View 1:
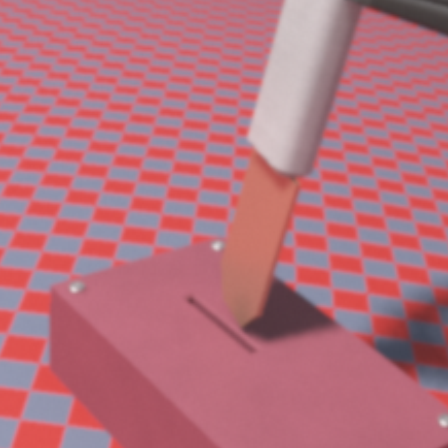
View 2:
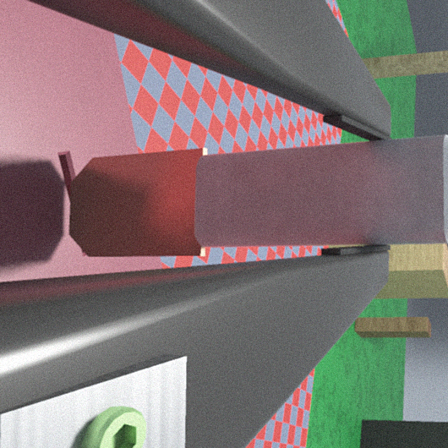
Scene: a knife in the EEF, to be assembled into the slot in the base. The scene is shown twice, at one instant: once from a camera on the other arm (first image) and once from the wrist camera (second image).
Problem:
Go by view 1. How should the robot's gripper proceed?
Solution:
Tilt the knife's back end 7° left and 4° to the near side, pivoting on its tip. Roll it 19° counterclockwise, as seen from its back end. Move the knife 3 mm left and 3 mm to the near side. Then push it straight in.
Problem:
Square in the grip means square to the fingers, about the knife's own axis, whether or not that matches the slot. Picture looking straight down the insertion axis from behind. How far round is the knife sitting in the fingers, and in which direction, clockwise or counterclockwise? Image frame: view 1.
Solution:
3° clockwise
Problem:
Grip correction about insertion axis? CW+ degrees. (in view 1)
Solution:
-3°
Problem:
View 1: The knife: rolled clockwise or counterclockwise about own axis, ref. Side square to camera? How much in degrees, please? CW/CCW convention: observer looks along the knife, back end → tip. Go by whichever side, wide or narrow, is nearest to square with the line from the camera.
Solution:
28° counterclockwise
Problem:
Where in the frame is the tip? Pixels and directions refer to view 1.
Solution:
(232, 312)
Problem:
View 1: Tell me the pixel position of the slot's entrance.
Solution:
(221, 321)
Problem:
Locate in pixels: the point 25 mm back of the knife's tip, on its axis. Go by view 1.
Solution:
(256, 231)
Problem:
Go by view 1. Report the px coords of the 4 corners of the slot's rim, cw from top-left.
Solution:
(185, 297), (193, 294), (259, 348), (251, 351)
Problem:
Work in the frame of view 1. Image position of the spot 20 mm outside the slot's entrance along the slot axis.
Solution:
(230, 258)
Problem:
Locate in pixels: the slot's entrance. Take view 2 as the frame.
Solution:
(76, 204)
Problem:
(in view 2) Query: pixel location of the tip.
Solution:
(70, 208)
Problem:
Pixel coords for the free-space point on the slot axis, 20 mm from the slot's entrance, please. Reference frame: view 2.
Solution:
(138, 201)
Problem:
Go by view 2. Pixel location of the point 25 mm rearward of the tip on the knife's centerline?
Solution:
(141, 204)
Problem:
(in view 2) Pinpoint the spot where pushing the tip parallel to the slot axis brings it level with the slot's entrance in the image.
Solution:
(66, 208)
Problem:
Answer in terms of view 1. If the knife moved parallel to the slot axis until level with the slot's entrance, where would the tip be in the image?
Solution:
(232, 317)
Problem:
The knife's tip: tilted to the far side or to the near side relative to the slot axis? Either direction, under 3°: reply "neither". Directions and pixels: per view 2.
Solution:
Far side
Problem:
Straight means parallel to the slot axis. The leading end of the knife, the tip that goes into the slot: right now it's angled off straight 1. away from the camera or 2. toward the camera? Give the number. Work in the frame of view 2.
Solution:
1
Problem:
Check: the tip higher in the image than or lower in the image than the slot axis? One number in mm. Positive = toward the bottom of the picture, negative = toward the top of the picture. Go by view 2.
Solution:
+1
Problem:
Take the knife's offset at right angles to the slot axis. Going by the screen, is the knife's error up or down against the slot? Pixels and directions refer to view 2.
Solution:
The error is down on the screen.
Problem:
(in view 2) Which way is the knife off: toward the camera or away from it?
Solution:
Toward the camera, 4 mm.
